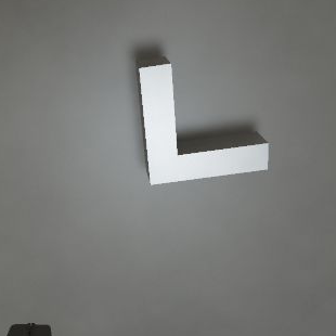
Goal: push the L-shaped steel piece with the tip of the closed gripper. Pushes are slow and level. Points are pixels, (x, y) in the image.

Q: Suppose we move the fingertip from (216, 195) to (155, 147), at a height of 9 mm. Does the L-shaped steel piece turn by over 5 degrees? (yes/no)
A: yes

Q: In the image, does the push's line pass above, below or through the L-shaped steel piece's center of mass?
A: Below it

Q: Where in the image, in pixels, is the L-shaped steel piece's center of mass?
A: (183, 136)

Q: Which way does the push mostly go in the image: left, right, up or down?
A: left
